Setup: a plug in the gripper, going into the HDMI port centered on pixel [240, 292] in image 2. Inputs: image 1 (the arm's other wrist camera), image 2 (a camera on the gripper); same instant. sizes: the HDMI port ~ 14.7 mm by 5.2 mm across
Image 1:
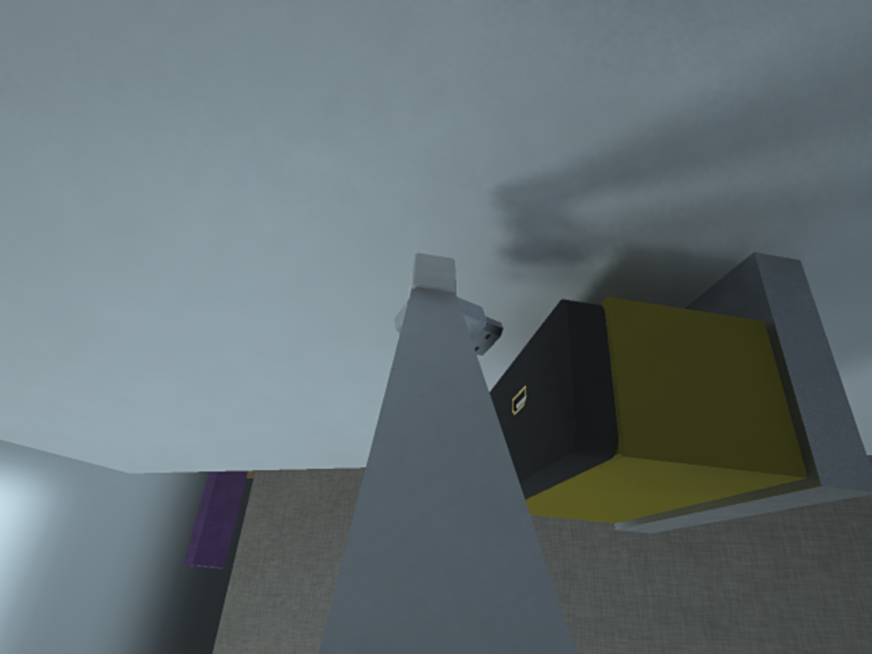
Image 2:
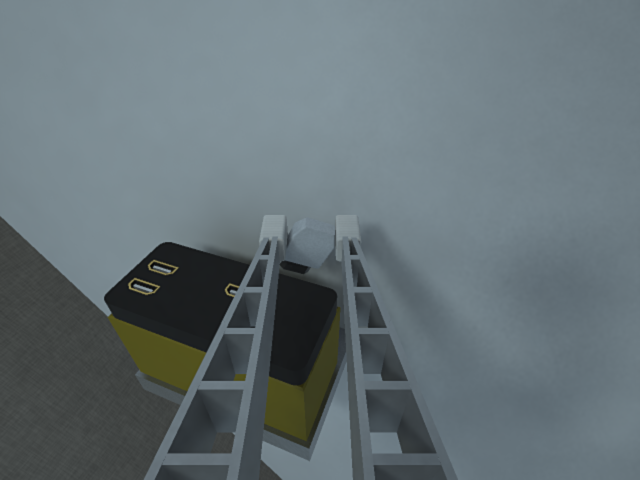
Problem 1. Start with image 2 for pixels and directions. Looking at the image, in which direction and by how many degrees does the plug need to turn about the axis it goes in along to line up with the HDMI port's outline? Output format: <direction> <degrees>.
clockwise 21
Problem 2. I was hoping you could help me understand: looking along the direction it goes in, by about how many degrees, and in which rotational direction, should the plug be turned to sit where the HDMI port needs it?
21° clockwise
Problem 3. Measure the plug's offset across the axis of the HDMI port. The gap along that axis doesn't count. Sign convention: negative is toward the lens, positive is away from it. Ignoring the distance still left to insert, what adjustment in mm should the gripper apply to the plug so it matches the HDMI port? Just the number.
6.4
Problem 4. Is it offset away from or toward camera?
Toward
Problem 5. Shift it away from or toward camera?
Away
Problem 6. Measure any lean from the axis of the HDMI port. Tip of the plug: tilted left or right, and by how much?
Left by 20°
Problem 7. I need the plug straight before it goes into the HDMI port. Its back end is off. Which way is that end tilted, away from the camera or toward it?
Toward the camera.
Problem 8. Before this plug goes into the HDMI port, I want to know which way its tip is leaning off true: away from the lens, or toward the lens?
Away from the lens
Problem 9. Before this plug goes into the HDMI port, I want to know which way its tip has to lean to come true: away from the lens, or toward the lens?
Toward the lens
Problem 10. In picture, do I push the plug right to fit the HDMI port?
No
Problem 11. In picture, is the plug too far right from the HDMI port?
Yes
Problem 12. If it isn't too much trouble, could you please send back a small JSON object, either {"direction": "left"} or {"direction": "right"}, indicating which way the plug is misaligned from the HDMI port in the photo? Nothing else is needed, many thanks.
{"direction": "right"}
